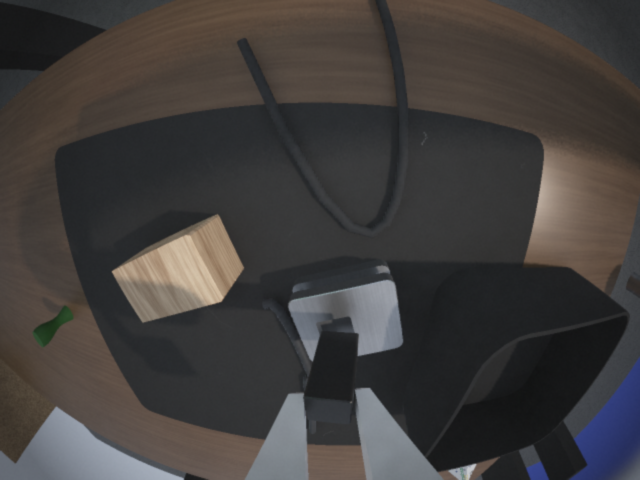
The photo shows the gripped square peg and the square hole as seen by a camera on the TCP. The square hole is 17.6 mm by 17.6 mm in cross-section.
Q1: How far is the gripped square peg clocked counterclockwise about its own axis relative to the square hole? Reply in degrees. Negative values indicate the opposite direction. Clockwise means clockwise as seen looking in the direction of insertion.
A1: -13
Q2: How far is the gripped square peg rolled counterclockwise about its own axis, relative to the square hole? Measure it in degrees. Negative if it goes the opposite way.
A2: -13
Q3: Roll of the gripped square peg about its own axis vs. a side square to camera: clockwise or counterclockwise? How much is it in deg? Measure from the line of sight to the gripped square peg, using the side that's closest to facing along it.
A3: 6 degrees counterclockwise
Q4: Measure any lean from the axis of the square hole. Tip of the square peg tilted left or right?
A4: Right
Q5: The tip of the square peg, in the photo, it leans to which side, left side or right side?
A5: right
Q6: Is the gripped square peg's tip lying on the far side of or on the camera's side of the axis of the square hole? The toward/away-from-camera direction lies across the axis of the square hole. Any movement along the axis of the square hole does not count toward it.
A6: camera's side
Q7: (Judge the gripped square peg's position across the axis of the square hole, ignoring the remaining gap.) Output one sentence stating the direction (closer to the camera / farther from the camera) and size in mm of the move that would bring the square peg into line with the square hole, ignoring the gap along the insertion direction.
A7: Move it 2.6 mm farther from the camera.
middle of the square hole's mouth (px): (336, 332)
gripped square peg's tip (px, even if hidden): (339, 344)
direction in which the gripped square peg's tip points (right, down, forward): [0.15, -0.39, 0.91]
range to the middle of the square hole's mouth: 13.7 cm
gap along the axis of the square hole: 12.0 mm
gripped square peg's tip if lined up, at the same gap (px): (336, 348)
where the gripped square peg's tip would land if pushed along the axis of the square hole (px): (339, 328)
